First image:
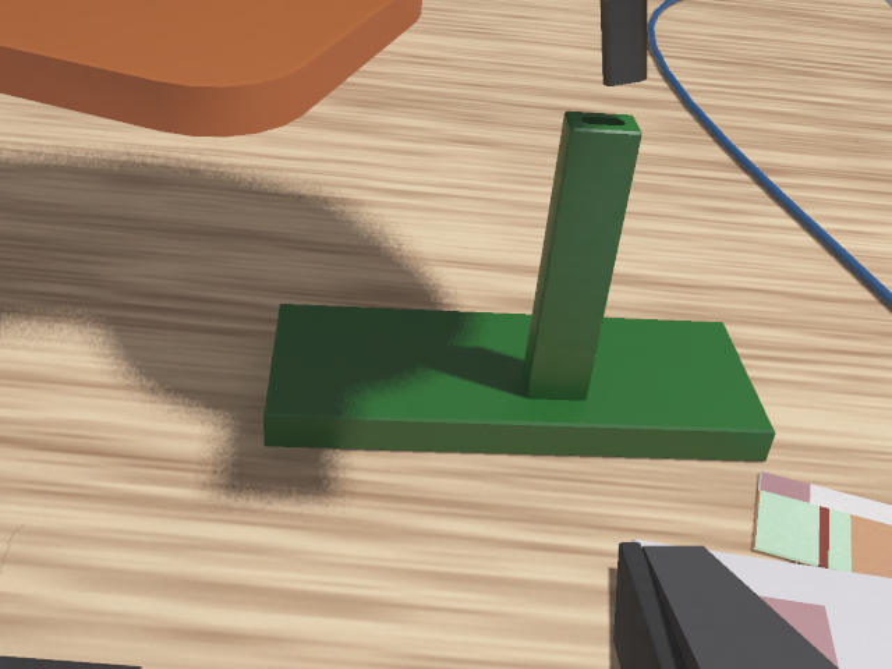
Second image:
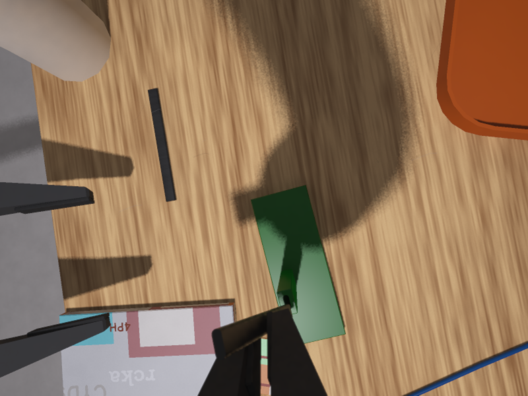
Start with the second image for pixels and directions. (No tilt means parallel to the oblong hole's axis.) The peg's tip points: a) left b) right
b
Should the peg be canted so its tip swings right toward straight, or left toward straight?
Left
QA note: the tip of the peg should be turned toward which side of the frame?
Left
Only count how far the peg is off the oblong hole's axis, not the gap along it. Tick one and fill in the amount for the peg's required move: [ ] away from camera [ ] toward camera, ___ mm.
Toward camera, 2.3 mm
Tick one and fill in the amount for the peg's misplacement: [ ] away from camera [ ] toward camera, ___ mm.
Away from camera, 2.3 mm
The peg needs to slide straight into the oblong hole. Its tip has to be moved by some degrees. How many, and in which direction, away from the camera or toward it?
10 degrees, toward the camera.
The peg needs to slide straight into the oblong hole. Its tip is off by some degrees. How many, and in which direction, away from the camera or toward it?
10 degrees, away from the camera.
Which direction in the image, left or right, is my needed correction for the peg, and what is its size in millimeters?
Left, 1.0 mm
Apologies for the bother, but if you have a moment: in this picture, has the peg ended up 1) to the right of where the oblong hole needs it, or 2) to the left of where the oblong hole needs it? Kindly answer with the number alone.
1
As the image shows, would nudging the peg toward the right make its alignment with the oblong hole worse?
Yes
